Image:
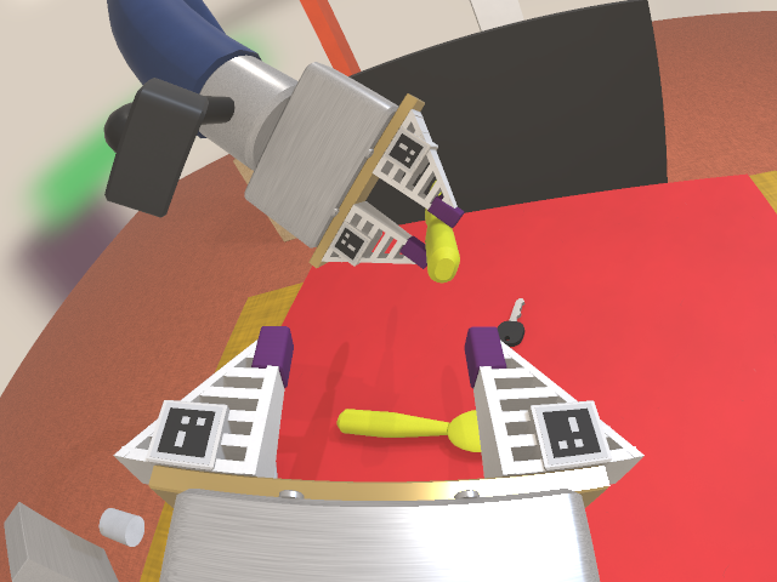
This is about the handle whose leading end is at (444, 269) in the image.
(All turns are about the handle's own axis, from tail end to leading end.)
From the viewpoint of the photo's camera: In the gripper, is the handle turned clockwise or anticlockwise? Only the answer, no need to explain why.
anticlockwise
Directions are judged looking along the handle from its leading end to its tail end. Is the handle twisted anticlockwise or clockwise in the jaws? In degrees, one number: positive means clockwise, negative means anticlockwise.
-16
